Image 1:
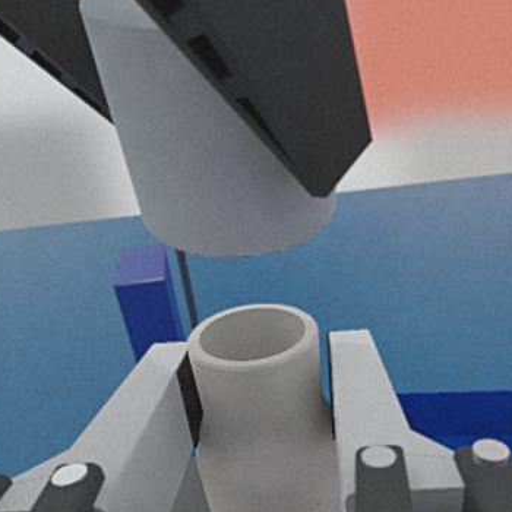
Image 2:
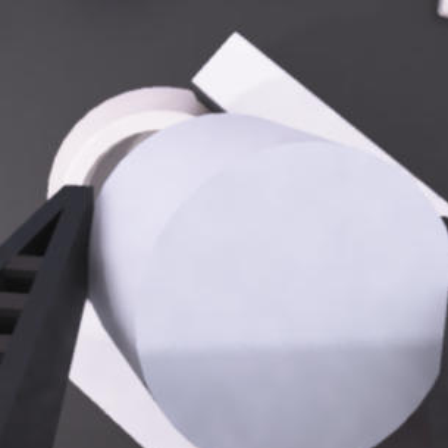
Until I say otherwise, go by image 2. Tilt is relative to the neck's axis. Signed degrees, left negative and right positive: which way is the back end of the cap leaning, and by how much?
+13.3°

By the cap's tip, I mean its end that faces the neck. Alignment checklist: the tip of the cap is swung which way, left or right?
left

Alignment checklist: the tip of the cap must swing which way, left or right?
right

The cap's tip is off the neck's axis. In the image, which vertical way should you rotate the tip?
Down

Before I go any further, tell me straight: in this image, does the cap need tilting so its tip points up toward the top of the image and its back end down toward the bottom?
No

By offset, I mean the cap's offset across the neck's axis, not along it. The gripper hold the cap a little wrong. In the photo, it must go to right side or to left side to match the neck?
Left side

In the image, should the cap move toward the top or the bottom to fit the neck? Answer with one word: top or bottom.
top
